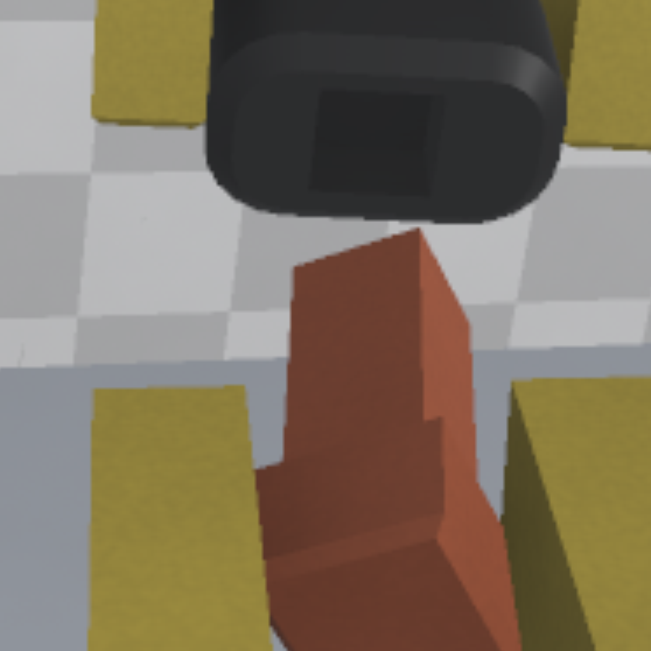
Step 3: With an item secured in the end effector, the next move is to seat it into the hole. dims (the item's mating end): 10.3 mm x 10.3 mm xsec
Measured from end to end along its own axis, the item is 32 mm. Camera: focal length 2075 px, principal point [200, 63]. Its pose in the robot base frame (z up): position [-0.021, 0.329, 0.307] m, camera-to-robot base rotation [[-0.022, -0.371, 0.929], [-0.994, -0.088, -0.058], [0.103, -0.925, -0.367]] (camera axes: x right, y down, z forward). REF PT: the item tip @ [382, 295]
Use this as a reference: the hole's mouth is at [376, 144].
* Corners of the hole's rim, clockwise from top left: [320, 88], [447, 95], [431, 197], [308, 191]
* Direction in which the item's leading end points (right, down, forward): [0.07, -0.57, 0.82]
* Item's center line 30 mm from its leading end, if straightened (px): [416, 595]
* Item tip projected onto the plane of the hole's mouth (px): [362, 127]

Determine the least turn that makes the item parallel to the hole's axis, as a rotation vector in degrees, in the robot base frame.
[-1, 2, 4]

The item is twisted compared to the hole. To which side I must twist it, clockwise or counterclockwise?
Clockwise

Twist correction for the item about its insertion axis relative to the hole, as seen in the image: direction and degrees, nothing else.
clockwise 29°

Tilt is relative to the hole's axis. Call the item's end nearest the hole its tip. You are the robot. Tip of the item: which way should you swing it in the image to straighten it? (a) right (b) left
b

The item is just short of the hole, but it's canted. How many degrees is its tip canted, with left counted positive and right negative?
-4°

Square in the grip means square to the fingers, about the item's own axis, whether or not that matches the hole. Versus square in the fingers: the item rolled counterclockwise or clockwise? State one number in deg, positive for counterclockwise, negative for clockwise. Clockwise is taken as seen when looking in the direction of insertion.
+26

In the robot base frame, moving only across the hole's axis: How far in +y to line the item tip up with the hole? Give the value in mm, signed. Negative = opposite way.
-1.4

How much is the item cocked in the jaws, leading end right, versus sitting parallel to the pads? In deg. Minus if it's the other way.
+6

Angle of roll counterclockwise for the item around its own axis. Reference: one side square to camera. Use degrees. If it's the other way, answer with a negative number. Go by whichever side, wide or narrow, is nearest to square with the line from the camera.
+23

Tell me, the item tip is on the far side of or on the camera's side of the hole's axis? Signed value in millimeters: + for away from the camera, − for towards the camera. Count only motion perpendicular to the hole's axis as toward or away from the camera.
-1.8

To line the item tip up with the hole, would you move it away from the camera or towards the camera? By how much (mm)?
Away, 1.8 mm

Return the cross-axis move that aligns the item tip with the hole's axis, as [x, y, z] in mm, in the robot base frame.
[0.3, -1.4, -1.5]
